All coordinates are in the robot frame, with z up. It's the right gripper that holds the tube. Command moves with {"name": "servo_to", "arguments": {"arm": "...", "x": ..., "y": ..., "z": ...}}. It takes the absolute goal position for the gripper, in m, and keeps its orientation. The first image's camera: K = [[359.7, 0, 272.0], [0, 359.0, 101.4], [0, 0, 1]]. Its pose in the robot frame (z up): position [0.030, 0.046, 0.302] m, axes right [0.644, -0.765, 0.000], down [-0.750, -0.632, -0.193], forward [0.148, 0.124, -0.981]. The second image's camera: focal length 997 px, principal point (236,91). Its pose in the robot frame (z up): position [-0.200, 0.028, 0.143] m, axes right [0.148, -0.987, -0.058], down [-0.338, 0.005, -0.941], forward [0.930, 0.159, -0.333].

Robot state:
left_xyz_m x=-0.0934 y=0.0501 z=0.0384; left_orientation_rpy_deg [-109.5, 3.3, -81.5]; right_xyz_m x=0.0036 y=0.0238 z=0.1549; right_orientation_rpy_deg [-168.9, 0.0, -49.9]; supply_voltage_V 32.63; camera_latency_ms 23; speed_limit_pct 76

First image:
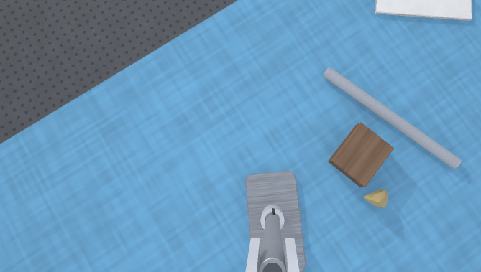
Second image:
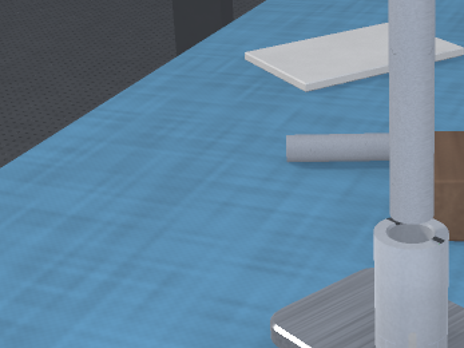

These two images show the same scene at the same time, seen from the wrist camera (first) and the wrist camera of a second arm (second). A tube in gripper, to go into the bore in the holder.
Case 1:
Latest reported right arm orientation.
[-168.9, 0.0, -49.9]

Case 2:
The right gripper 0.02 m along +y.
{"name": "servo_to", "arguments": {"arm": "right", "x": 0.0036, "y": 0.0438, "z": 0.1549}}

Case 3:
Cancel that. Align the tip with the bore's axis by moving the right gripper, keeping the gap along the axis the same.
{"name": "servo_to", "arguments": {"arm": "right", "x": 0.0038, "y": 0.0240, "z": 0.1549}}
